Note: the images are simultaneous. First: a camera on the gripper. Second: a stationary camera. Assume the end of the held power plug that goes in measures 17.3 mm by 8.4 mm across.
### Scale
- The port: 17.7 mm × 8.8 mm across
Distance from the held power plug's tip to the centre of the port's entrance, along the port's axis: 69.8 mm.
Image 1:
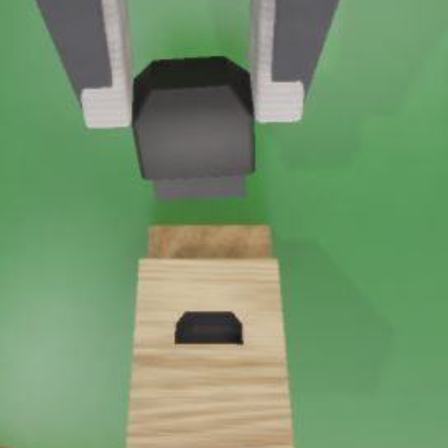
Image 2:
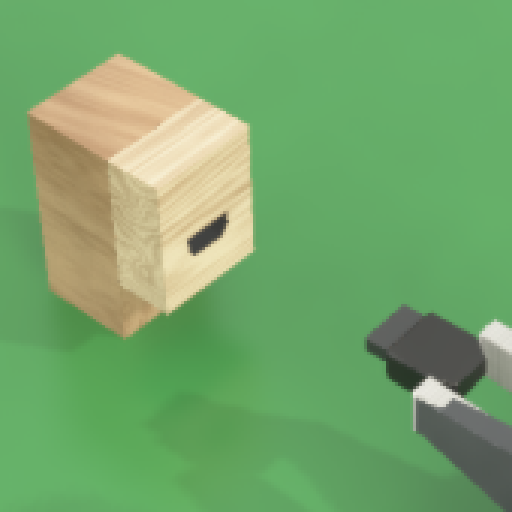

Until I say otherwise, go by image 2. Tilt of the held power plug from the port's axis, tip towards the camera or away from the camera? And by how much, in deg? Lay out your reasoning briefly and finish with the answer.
Tip at (384, 331)
30 mm back along its center line: (468, 378)
If it were straight, that would be at (466, 380)
The difference has a component of 0.9 px away from the camera
At about 1.53 px/mm, that's 0.9 / 1.53 = 0.6 mm
Its rear end leans asin(0.6 / 30) = 1° that way, so its tip points towards the camera
Answer: Towards, 1 degree

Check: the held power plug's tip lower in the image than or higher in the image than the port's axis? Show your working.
Tip at (384, 331), port at (208, 235)
Gap along the axis ≈ 69.8 mm
Pushed straight in, it lands at (207, 226)
Its miss has a component of 7.9 px up in the image
Scale that way ≈ 3.3 px/mm
Offset = 7.9 / 3.3 = 2.4 mm
Answer: Higher

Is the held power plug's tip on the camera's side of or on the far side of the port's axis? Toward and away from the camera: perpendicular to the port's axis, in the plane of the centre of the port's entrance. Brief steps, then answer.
Image 2: tip at (384, 331), port at (208, 235)
Image 1: tip at (200, 181), port at (208, 327)
Let g be the gap along the axis, d the offset away from image 2's camera, and s the offset downward in image 2
s ≈ -2.4 mm
In image 2 it looks 57.1 mm out along the axis: 0.84 g + 0.54 d = 57.1
In image 1 it looks -0.2 mm across the axis (right is positive): -0.59 d + 0.81 s = -0.2
Solving: g = 69.9 mm, d = -3.0 mm
Answer: Camera's side
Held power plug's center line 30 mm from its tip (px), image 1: (189, 76)
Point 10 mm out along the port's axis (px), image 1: (207, 309)
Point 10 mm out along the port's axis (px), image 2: (232, 249)
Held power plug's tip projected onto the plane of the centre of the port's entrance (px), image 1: (208, 341)

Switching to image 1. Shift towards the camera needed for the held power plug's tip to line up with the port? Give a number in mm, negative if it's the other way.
-3.7

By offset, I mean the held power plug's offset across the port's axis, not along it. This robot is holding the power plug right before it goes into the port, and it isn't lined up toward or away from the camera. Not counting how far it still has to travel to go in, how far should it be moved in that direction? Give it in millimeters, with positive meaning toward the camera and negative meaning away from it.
-3.7 mm
